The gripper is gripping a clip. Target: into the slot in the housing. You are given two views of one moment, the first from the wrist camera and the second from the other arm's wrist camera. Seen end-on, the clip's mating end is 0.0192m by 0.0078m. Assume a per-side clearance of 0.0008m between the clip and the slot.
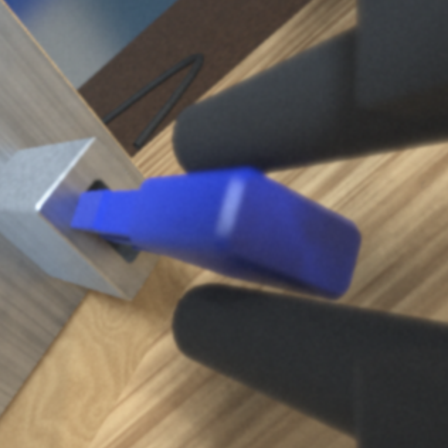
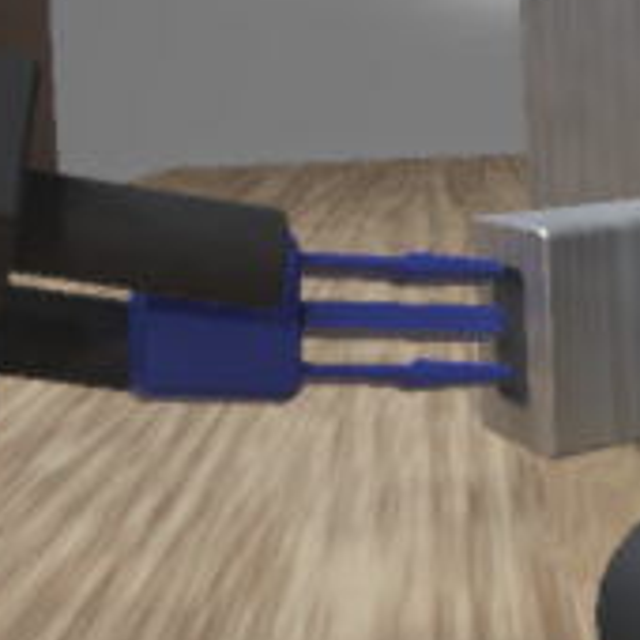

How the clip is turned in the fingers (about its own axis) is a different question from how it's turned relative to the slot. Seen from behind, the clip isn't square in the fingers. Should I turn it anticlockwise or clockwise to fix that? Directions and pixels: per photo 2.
anticlockwise
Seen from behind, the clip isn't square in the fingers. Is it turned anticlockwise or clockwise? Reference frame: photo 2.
clockwise
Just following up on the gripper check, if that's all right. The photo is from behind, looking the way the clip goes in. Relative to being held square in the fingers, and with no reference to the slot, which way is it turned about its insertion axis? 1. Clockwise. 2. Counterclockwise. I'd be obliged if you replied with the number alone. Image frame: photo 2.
1
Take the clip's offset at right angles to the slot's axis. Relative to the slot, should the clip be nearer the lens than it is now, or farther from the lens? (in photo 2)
Nearer
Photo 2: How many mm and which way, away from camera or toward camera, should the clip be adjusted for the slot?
0.9 mm toward the camera.
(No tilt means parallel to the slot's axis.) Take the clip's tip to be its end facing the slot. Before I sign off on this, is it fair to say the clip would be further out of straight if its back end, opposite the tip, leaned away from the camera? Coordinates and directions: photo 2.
Yes
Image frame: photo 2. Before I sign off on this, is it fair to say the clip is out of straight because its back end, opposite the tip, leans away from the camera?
Yes
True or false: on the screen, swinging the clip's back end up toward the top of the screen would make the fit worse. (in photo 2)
True
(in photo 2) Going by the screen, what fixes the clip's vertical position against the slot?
Bring it lower
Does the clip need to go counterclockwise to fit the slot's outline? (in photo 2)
No
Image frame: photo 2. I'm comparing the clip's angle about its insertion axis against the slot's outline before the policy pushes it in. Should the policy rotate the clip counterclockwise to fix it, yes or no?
No.
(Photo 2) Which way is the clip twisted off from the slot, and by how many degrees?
Counterclockwise, 22.7°
